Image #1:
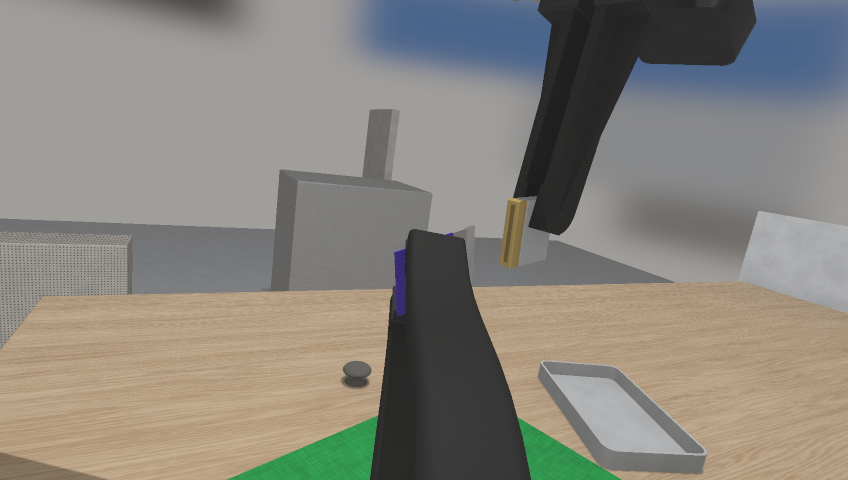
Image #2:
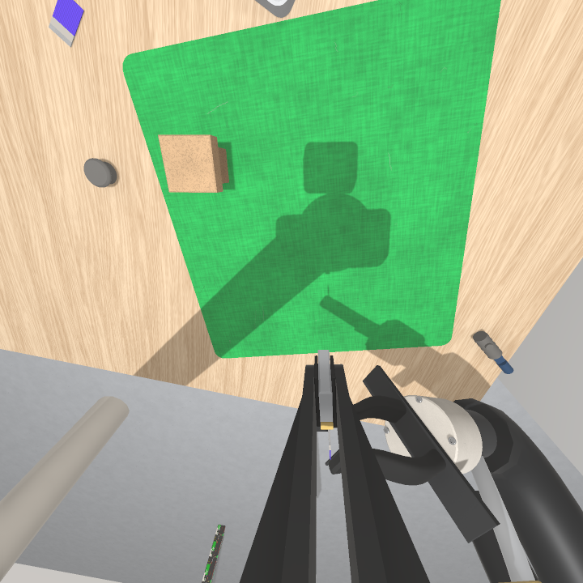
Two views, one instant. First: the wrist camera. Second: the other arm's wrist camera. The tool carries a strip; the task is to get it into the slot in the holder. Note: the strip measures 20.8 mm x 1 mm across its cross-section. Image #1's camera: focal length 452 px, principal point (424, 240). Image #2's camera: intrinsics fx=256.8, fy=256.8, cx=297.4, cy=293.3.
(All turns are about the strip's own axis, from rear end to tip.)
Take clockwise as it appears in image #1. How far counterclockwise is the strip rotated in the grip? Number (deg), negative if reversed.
22

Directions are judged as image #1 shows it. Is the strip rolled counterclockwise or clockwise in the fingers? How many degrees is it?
counterclockwise, 22°
